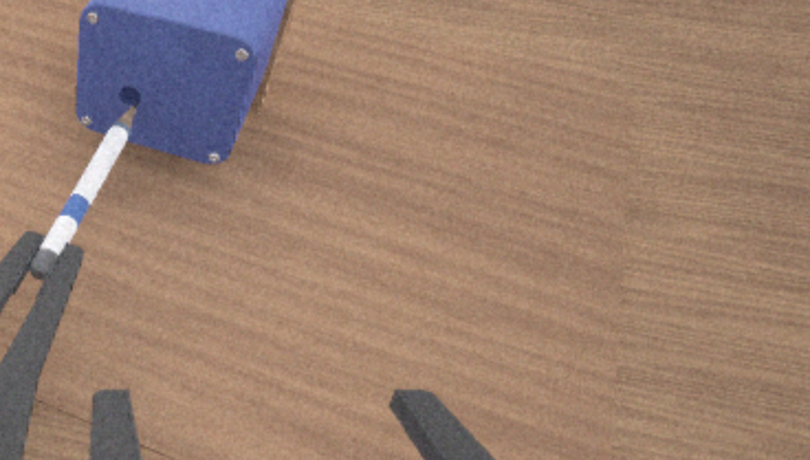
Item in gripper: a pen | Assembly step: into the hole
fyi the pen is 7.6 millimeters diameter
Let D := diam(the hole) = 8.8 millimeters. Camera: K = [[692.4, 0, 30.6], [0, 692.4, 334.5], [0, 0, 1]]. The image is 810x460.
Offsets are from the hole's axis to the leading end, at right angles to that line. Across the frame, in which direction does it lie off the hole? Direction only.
right

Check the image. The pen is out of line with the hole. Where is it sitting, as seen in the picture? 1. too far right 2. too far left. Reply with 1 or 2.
1

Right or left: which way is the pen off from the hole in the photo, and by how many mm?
Right, 3 mm

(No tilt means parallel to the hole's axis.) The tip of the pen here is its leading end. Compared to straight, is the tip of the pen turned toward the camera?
Yes
